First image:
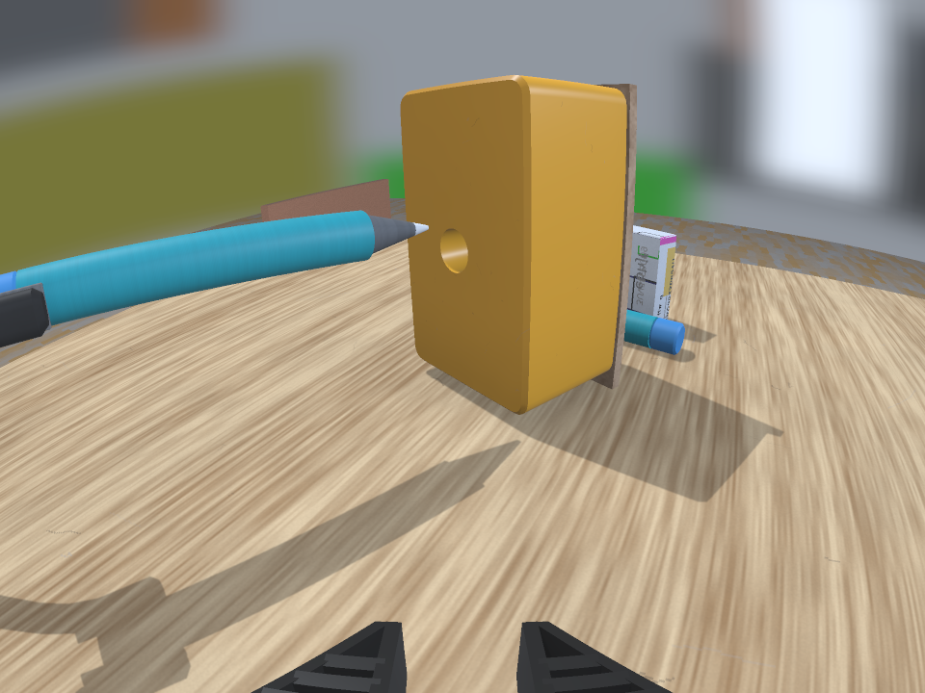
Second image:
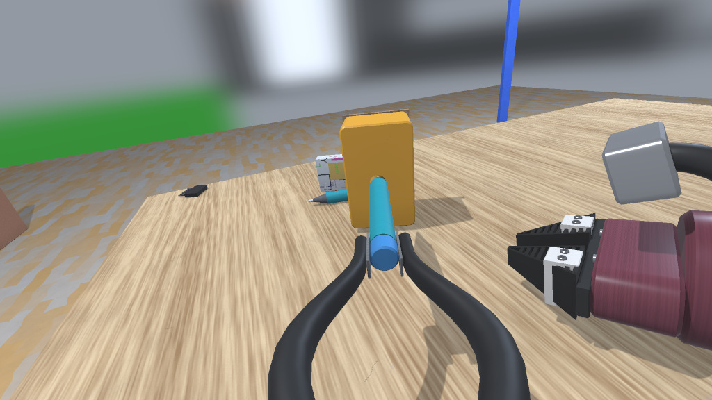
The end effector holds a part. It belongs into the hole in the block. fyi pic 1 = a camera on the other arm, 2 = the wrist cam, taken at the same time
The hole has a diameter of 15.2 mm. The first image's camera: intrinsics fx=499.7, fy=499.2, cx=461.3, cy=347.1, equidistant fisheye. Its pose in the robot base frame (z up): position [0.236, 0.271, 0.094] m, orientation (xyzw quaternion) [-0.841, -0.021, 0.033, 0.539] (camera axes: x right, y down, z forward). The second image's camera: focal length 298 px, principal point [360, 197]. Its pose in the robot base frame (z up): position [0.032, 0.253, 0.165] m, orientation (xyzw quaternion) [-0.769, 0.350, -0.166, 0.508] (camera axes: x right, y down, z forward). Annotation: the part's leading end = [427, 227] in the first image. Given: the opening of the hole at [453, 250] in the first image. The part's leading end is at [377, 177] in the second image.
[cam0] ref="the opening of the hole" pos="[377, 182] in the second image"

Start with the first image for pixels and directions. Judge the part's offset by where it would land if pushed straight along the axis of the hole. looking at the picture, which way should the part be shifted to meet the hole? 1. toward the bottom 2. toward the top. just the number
1
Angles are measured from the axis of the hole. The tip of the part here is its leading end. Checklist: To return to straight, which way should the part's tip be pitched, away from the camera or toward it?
The tip should be pitched 2° toward the camera.
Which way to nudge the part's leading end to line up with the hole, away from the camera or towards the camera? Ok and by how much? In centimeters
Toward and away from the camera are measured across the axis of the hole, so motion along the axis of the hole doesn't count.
away, 0.31 cm
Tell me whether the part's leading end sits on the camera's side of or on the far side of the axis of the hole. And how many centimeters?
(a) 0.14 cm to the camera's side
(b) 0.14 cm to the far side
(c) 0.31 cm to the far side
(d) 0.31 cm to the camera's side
d
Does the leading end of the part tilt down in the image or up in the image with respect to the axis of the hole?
down
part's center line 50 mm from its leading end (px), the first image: [274, 248]
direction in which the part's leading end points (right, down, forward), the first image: [0.77, -0.23, 0.59]
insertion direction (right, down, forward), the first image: [0.79, -0.28, 0.55]
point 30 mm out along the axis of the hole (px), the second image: [378, 196]
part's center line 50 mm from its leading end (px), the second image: [379, 198]
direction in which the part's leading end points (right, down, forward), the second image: [0.03, -0.38, 0.93]
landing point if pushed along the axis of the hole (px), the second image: [377, 173]
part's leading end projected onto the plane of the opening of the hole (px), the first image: [453, 223]
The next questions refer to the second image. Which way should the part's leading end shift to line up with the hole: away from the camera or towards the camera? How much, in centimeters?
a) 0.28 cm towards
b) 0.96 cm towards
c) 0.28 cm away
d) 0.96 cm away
d
